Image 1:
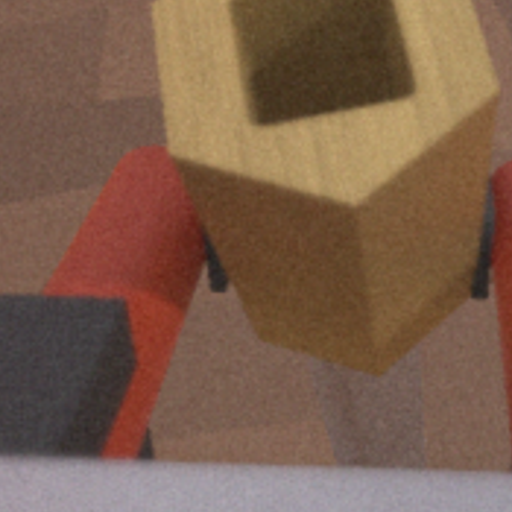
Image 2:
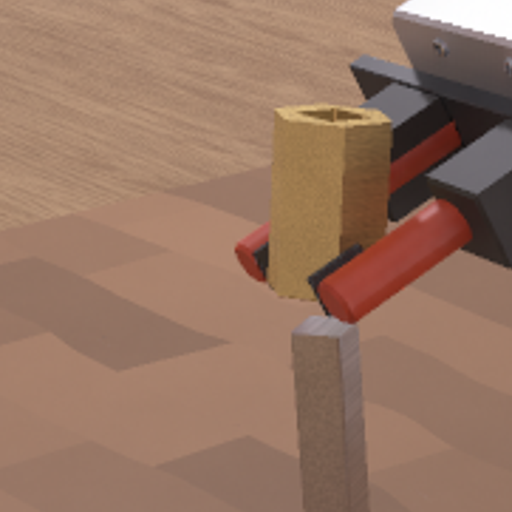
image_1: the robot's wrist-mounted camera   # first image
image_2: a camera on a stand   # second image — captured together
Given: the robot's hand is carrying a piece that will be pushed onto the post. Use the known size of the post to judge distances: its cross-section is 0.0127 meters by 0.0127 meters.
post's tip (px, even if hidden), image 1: (350, 288)
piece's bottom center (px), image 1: (354, 262)
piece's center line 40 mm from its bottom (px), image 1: (322, 59)
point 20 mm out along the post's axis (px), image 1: (334, 196)
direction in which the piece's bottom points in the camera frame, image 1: [0.03, 0.45, 0.89]
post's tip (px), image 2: (324, 326)
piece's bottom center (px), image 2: (325, 289)
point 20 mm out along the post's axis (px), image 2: (319, 246)
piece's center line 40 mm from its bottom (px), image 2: (332, 122)
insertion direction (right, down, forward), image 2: [0.03, 0.94, 0.34]
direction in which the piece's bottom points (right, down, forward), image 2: [-0.07, 0.97, 0.25]
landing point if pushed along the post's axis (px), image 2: (327, 323)
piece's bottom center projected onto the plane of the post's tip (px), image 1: (360, 298)

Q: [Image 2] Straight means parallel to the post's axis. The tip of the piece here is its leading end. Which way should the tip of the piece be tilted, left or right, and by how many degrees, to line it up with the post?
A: Right, 6 degrees

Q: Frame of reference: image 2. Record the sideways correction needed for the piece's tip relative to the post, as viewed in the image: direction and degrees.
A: Right, 6°

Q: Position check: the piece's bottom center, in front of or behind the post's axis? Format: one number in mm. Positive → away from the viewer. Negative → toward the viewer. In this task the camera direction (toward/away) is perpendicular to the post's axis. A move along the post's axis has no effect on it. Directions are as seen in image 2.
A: 1.9

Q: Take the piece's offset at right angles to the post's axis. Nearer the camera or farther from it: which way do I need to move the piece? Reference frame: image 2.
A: Nearer the camera.

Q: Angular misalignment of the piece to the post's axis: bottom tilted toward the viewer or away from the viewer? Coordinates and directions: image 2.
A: toward

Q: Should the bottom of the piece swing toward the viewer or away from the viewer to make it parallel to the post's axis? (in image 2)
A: away

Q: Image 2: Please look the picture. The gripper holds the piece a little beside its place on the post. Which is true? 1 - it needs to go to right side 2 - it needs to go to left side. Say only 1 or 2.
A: 2

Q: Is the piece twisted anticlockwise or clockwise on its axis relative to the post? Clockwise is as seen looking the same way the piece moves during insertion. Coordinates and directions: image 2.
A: clockwise

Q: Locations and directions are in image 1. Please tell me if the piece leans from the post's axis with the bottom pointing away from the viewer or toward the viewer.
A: away

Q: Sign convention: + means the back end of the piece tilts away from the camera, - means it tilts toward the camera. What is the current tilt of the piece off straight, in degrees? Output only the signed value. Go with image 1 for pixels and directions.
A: -8
